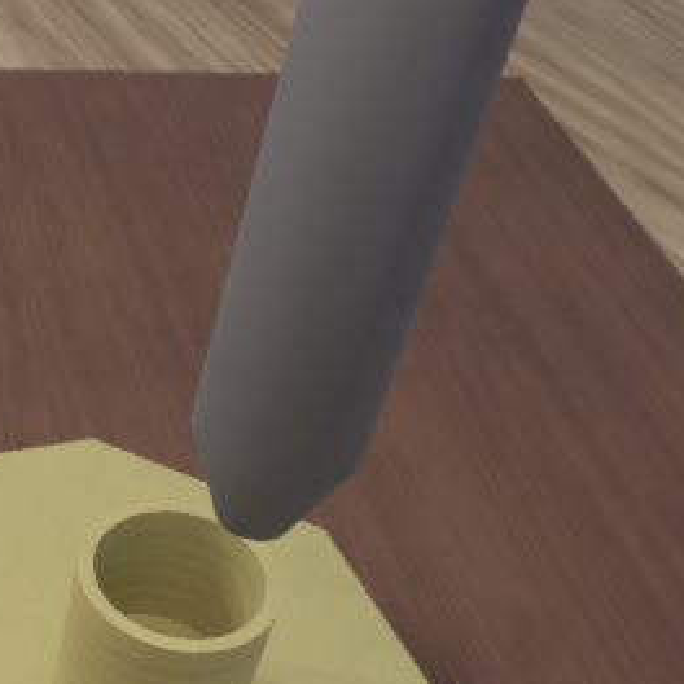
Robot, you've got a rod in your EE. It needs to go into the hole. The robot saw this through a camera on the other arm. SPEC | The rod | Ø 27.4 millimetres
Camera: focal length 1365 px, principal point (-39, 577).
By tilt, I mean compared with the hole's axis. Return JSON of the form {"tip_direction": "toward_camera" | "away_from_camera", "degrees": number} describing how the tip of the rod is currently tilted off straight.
{"tip_direction": "toward_camera", "degrees": 10}
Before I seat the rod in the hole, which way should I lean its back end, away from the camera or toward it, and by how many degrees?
Toward the camera, by 10 degrees.
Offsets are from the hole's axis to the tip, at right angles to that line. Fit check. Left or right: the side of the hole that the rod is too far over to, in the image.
Right
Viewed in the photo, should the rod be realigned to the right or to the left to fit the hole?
Left
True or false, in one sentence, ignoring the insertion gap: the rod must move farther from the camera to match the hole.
False, it must not move farther from the camera.
